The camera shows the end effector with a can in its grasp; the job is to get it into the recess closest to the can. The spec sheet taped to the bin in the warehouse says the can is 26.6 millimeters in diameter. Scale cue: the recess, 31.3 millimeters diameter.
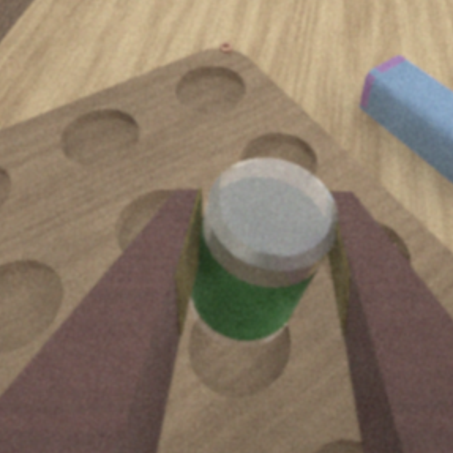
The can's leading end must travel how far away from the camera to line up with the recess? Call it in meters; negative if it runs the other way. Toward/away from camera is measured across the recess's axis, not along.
0.0009

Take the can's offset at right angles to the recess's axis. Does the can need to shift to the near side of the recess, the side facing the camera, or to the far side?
far

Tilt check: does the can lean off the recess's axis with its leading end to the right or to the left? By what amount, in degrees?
left, 11°

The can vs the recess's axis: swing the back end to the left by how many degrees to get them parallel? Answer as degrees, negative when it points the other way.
11
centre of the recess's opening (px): x=239, y=342
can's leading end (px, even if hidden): x=240, y=299
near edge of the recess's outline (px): x=243, y=396
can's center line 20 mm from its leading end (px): x=254, y=261
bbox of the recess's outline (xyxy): [188, 294, 290, 397]
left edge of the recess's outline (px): x=187, y=348
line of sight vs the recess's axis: 21°
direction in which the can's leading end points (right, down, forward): [-0.23, 0.64, 0.74]
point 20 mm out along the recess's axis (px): x=237, y=315
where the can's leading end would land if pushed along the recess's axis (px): x=243, y=345
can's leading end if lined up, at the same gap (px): x=236, y=296
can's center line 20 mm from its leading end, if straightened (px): x=238, y=260
